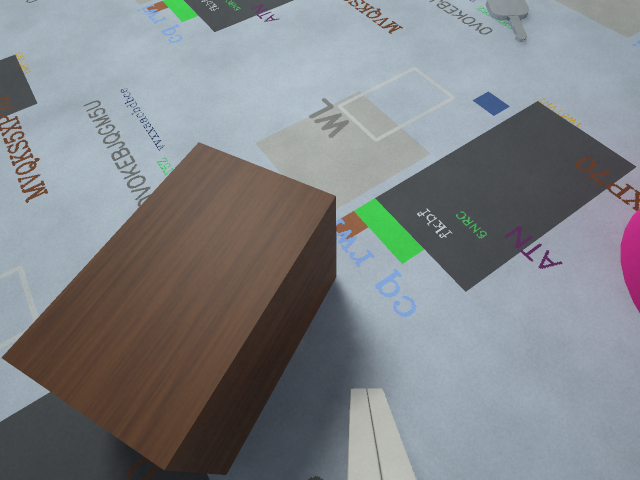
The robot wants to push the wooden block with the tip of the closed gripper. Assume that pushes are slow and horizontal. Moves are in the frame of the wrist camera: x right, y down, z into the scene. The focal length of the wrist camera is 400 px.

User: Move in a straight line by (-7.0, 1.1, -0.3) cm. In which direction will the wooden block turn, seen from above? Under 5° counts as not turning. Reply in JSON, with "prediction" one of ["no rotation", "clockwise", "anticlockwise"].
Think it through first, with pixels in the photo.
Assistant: The push goes from (366, 396) to (151, 433).
In the photo, it goes mostly left.
The center of mass is at (212, 306). Projected to the push's height, it's at (228, 329).
The push's line passes below the center of mass.
Pushing left, below the center of mass, turns it clockwise.
Answer: {"prediction": "clockwise"}

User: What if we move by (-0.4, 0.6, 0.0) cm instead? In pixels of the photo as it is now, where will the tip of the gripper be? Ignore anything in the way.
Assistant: (354, 413)

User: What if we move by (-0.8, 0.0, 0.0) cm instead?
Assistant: (343, 396)
